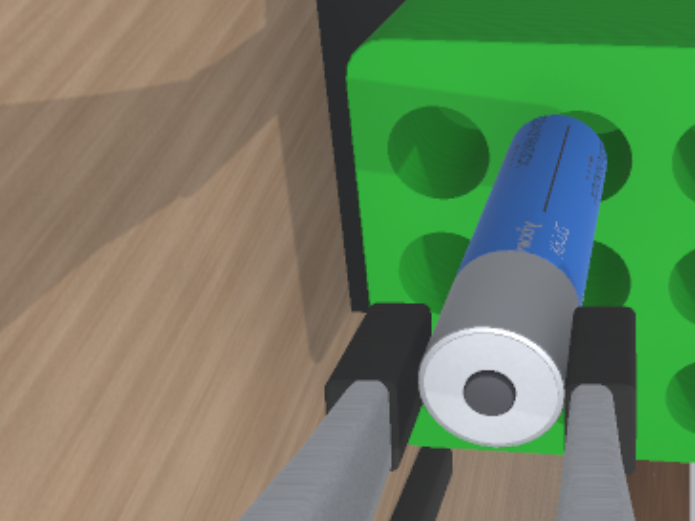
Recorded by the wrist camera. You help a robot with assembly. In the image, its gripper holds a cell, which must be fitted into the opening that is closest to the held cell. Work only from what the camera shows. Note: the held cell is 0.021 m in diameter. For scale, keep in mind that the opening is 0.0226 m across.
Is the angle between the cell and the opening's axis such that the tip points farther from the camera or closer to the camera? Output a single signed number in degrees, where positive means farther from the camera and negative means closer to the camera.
0.0
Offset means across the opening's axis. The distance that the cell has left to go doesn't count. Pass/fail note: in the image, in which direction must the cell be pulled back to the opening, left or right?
Right
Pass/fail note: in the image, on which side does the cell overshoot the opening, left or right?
Left
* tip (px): (557, 159)
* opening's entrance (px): (580, 158)
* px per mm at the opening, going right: 4.6
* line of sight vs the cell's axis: 28.3°
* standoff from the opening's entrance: 3.2 mm
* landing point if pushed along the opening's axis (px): (559, 152)
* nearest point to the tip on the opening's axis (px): (578, 165)
